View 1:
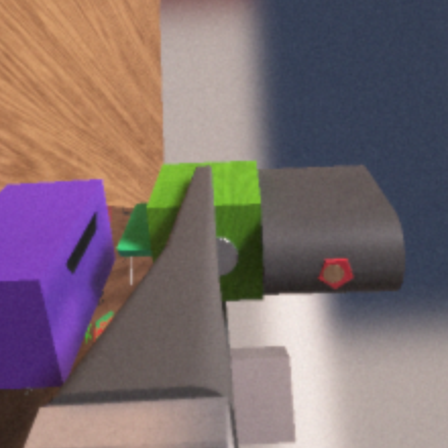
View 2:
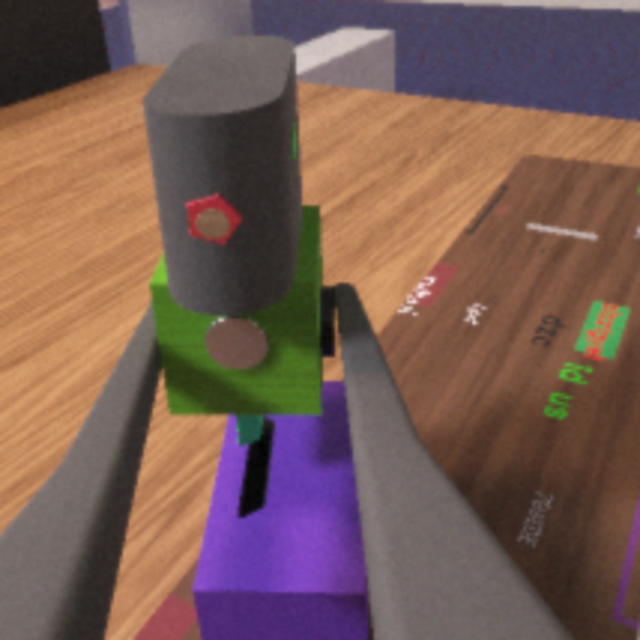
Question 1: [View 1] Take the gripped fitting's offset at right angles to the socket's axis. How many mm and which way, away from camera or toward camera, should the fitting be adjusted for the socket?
6 mm toward the camera.
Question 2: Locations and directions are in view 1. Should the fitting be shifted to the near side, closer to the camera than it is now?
Yes
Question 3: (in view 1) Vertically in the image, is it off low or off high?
High
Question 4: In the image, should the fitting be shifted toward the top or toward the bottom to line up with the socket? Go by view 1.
Toward the bottom
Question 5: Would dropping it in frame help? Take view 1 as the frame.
Yes
